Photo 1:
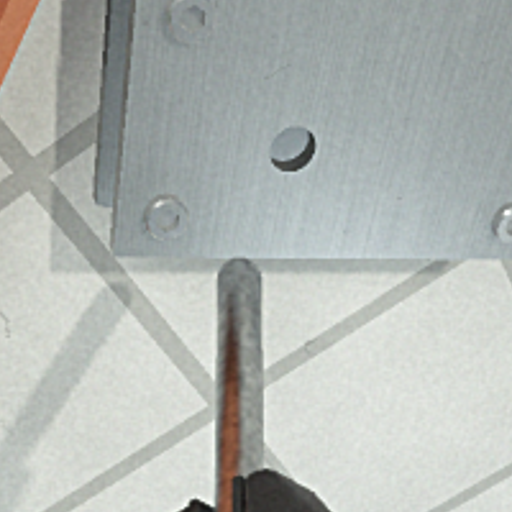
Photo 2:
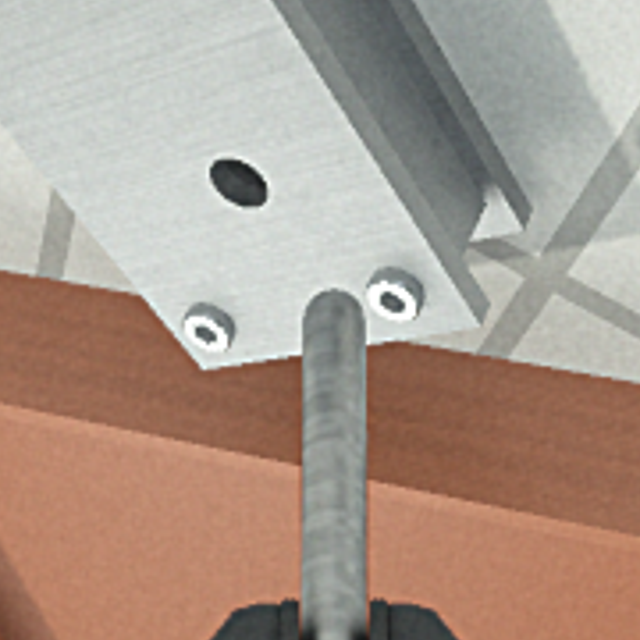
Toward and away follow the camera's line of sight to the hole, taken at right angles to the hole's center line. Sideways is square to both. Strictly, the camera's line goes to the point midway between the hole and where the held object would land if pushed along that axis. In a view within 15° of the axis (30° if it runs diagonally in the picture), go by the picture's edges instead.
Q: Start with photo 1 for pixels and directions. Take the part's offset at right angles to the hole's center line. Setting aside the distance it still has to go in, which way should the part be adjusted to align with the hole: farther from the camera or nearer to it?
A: Nearer
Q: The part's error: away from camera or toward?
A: Away from the camera.
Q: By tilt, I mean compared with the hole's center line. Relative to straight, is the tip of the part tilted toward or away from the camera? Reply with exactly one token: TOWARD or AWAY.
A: TOWARD
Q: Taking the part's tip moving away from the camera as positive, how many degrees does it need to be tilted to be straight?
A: 9°
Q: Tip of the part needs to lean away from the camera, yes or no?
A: Yes
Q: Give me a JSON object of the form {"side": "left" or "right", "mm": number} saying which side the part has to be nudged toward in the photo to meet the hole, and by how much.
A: {"side": "right", "mm": 10.9}
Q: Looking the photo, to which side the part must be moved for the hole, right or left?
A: Right
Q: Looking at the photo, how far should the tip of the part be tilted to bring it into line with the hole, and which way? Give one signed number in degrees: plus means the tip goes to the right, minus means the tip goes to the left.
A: -20°
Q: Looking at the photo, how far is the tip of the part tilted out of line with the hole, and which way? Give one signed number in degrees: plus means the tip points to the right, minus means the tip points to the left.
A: 20°
